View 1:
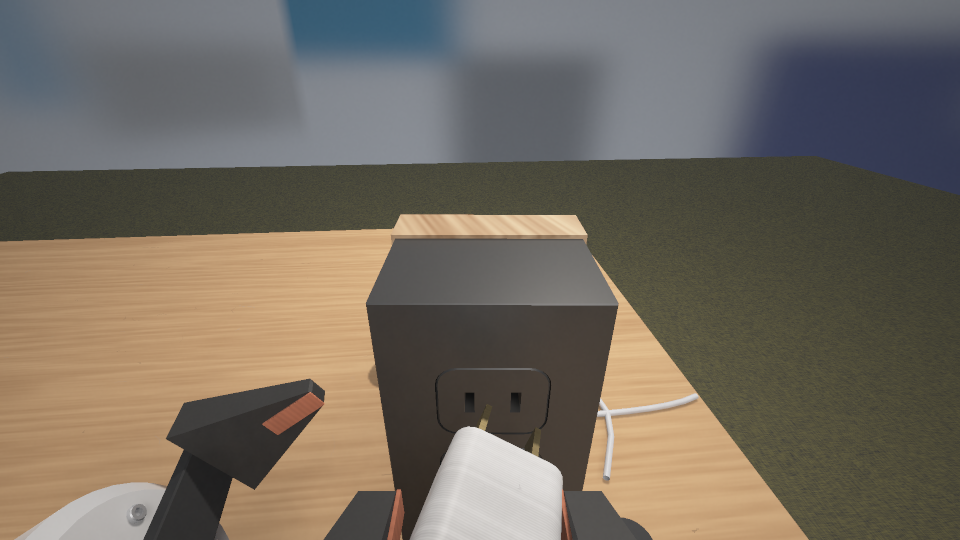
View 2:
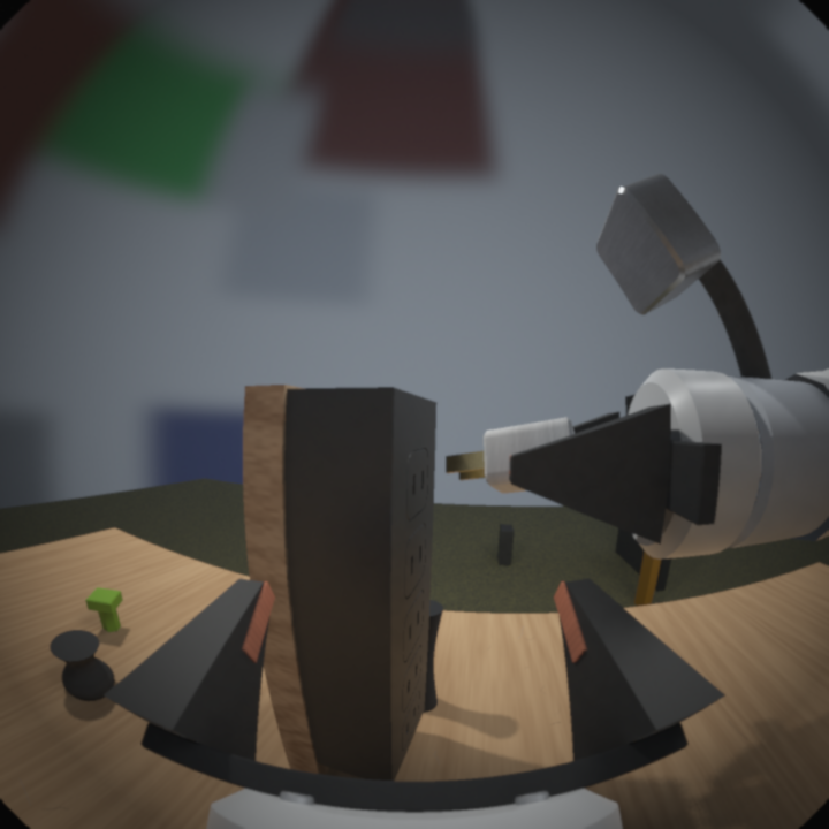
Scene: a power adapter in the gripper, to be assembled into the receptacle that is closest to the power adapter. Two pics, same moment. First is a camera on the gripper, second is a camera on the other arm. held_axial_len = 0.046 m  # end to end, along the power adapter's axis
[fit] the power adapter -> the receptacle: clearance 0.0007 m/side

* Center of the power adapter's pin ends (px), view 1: [509, 425]
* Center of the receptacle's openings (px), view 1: [492, 402]
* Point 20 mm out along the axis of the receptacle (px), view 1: [495, 468]
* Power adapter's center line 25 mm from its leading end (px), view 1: [488, 514]
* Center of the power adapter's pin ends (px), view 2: [452, 468]
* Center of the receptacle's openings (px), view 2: [418, 482]
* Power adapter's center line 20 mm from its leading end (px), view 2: [504, 462]
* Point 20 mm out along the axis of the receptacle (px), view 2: [471, 485]
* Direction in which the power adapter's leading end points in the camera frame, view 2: [-0.87, 0.17, 0.46]
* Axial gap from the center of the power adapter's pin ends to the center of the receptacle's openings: 12.2 mm
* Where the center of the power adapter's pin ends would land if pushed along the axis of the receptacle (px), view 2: [421, 467]
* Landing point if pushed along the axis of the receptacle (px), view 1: [506, 388]

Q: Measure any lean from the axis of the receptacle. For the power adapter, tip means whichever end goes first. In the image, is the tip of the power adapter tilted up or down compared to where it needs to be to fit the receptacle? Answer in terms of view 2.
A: down

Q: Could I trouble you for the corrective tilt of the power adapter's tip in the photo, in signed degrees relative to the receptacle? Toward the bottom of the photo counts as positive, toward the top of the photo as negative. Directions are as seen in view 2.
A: -8°

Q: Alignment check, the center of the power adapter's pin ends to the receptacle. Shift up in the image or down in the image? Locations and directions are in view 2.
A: Down

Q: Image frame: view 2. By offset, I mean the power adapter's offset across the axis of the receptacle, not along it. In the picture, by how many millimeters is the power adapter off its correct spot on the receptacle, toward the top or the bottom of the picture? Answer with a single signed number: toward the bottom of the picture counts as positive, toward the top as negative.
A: -5.9 mm

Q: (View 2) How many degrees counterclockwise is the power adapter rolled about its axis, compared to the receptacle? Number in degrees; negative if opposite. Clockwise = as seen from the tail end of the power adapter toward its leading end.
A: -20

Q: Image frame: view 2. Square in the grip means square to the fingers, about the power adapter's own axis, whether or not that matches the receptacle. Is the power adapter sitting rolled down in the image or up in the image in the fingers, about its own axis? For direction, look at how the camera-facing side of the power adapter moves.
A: Up

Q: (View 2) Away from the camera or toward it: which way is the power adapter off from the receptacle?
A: away

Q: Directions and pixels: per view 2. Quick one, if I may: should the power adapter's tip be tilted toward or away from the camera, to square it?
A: Toward

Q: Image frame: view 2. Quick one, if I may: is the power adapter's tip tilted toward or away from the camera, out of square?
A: Away

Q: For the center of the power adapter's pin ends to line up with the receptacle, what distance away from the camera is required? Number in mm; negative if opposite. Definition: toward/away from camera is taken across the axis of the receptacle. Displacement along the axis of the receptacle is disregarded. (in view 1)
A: 5.2

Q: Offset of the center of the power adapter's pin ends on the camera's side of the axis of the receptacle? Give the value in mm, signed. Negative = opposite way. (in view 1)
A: 5.2
